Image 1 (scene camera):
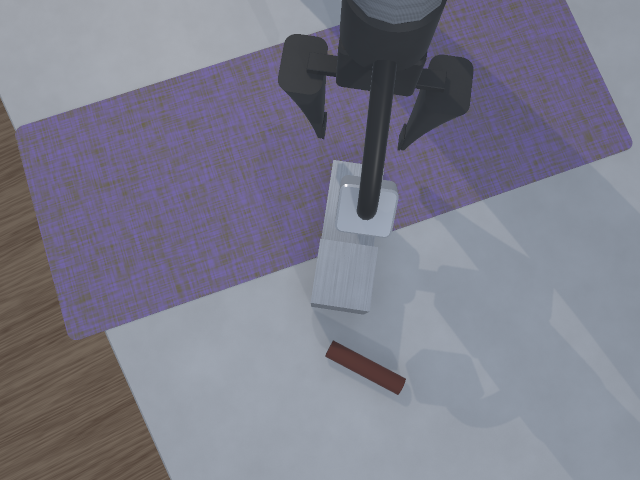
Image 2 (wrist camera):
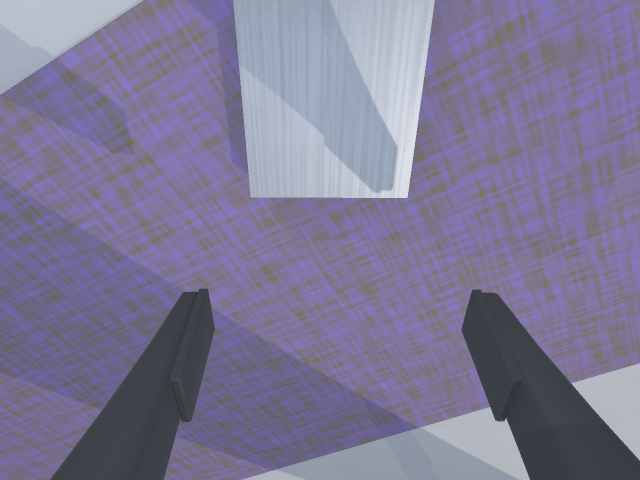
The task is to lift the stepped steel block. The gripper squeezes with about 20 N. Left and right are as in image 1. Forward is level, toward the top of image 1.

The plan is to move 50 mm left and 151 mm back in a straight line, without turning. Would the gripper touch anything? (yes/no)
yes
